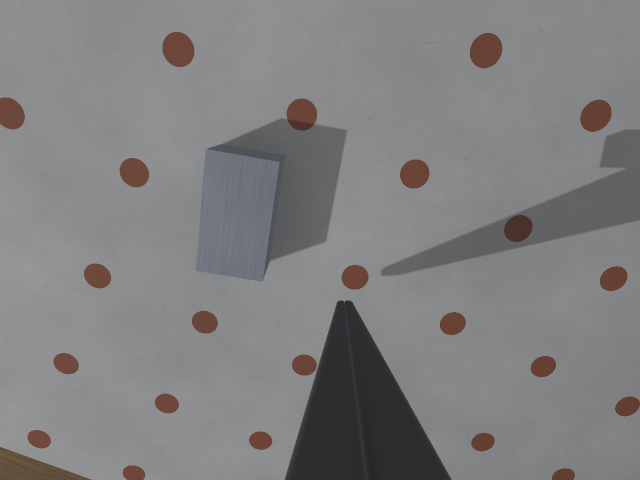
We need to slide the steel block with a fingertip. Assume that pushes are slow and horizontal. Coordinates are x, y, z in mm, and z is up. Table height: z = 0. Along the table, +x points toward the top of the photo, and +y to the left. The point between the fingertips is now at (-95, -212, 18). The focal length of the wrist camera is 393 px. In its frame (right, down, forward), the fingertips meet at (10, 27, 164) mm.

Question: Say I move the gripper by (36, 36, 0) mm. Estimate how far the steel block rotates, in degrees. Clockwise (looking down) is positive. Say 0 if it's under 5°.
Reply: 0

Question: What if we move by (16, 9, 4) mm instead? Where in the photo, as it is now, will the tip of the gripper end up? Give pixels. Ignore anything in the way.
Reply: (323, 272)

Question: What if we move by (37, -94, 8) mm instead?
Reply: (602, 222)
